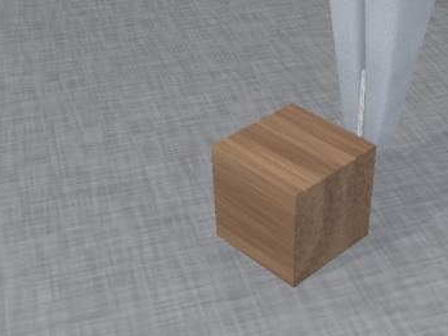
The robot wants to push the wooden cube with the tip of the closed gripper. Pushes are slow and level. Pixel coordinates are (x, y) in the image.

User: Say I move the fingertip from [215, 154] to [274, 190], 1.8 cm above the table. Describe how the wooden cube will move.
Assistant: It slides along with almost no turn.
